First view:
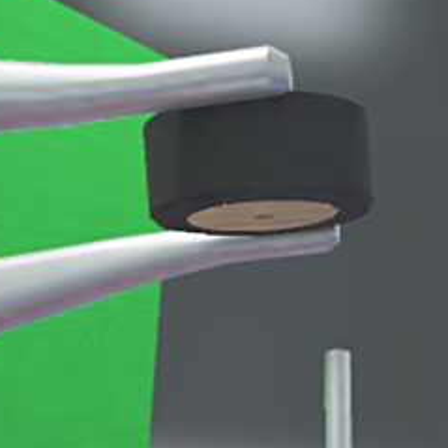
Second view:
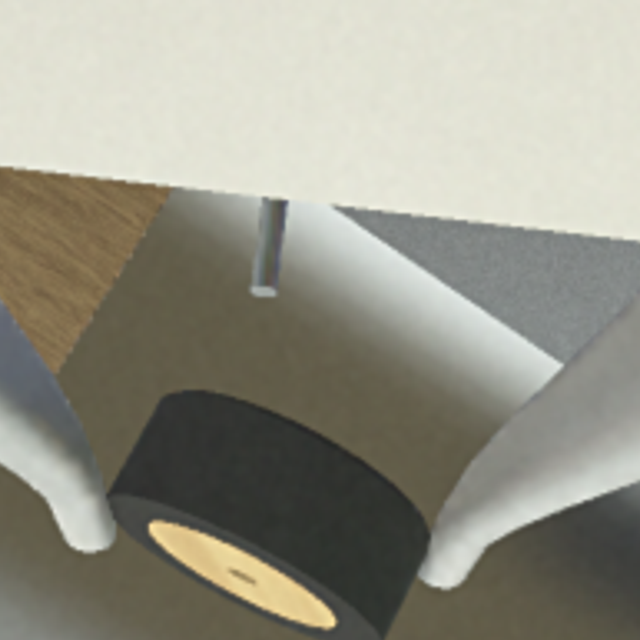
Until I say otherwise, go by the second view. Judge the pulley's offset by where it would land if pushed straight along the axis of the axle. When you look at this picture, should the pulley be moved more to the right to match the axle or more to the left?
left

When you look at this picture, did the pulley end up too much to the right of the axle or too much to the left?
right

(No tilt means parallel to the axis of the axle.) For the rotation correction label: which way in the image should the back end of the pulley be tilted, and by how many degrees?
Right, 20°

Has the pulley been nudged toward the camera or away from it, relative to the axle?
Toward it
